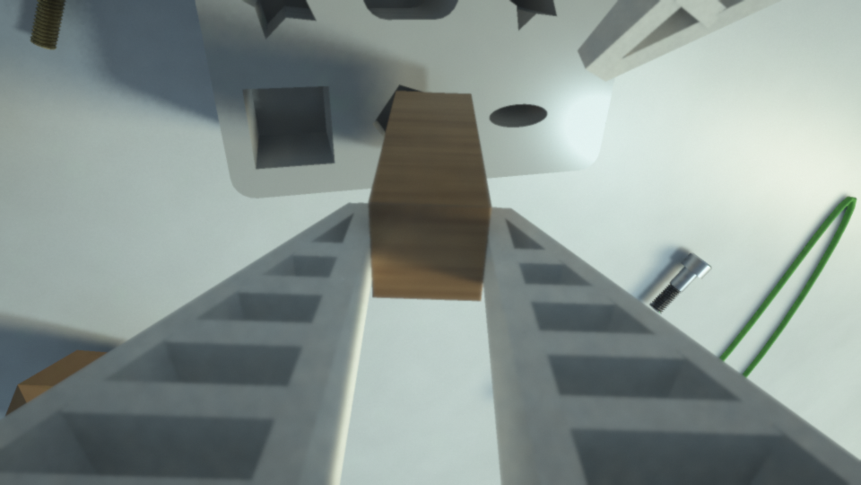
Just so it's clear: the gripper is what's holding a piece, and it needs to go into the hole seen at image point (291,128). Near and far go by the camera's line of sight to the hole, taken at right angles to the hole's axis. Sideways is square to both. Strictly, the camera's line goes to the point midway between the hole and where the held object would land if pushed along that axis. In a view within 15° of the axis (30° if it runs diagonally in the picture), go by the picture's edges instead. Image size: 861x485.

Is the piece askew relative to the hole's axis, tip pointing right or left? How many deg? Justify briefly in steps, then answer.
Tip at (432, 128)
50 mm back along its center line: (428, 238)
If it were straight, that would be at (512, 222)
The difference has a component of 82.7 px left
At about 6.13 px/mm, that's 82.7 / 6.13 = 13.5 mm
Its tail end leans asin(13.5 / 50) = 16° that way, so its tip points right
So: 16° right
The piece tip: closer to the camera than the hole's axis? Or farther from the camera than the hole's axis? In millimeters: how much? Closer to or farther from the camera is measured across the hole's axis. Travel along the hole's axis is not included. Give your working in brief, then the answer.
Tip at (432, 128), hole at (291, 128)
Gap along the axis ≈ 8.0 mm
Pushed straight in, it lands at (424, 118)
Its miss has a component of 46.7 px farther from the camera
Scale that way ≈ 3.9 px/mm
Offset = 46.7 / 3.9 = 12.0 mm
So: 12.0 mm farther
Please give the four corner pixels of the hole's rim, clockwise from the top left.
(242, 89), (328, 86), (335, 163), (255, 169)
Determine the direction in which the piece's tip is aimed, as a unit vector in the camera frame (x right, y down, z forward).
[0.02, -0.55, 0.84]
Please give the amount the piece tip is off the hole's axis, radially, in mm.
33.7
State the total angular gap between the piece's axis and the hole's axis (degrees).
16
